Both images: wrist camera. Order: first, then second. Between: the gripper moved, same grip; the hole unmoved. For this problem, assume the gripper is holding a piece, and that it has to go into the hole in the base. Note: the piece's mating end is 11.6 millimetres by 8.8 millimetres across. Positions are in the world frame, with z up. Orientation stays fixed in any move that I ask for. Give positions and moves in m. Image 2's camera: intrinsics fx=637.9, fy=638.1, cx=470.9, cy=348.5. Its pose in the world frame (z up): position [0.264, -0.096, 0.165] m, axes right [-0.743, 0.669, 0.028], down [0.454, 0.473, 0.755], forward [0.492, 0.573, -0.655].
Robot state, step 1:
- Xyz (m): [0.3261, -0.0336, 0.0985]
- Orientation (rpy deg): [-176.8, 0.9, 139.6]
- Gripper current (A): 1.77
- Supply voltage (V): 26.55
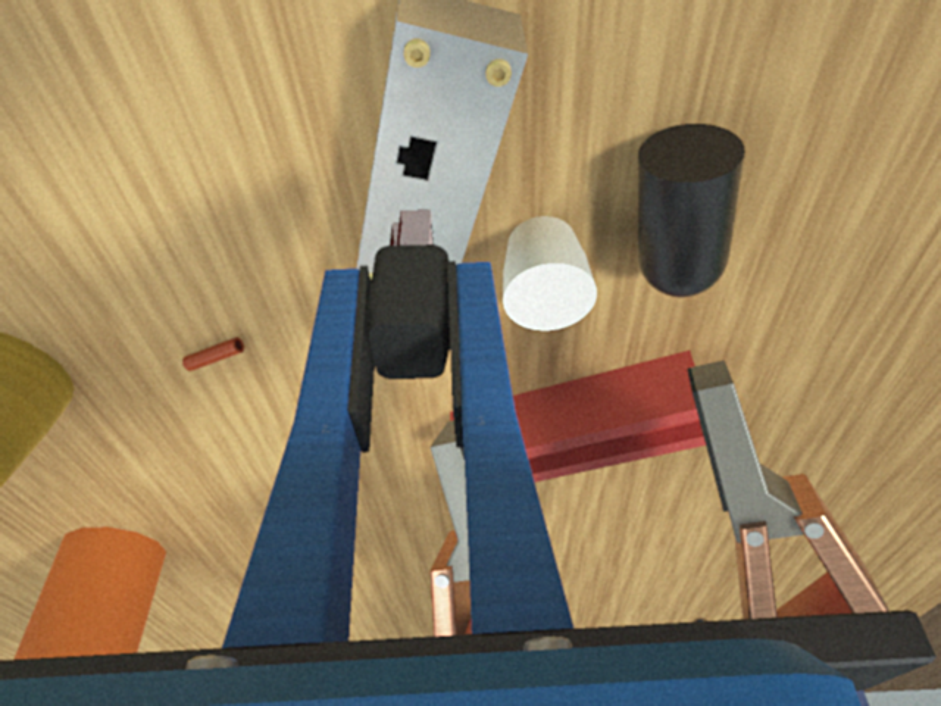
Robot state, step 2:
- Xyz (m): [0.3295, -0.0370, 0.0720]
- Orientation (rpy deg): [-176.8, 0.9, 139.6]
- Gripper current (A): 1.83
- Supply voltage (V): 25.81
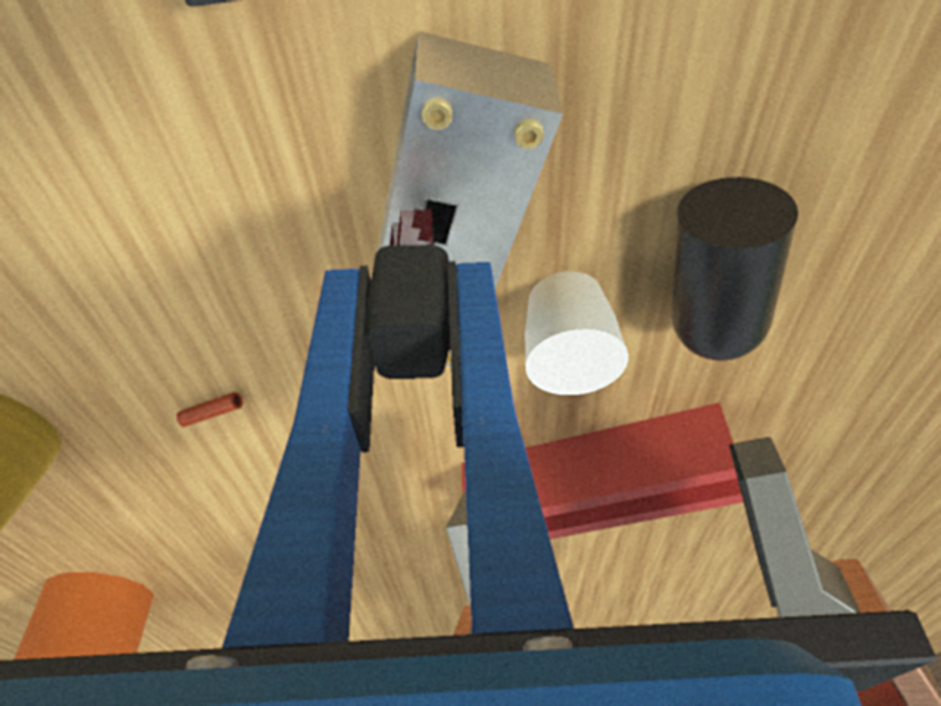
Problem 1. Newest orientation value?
[-176.8, 0.9, 139.6]

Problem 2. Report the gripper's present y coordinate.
-0.0370 m

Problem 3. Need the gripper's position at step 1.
[0.3261, -0.0336, 0.0985]
